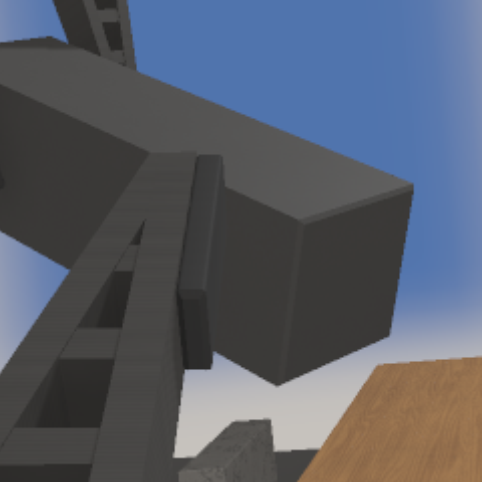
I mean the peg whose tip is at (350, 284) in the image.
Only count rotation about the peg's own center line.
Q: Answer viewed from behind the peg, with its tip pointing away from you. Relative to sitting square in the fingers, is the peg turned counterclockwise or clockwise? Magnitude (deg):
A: Clockwise, 2 degrees
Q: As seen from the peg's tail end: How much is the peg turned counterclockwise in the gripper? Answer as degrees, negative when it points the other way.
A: -2
